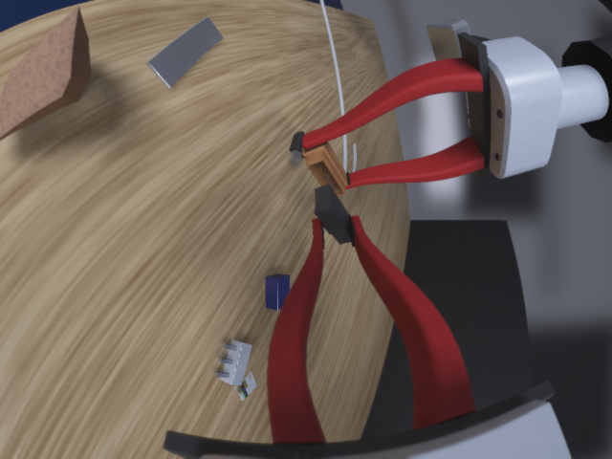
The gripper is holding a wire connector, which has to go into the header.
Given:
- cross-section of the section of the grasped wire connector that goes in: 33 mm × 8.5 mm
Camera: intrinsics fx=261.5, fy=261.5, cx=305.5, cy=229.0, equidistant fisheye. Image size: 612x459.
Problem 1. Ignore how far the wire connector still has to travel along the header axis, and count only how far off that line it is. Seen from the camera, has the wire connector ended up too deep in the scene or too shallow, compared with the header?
Too shallow
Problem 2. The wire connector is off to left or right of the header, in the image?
Right
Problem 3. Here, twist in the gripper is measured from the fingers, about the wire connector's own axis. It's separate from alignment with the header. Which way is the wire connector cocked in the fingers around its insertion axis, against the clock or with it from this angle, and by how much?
Against the clock, 24°
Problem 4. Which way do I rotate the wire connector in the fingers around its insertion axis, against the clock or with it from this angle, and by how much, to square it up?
With the clock, 24°
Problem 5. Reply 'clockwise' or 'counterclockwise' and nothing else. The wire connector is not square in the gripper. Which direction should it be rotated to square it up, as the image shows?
clockwise
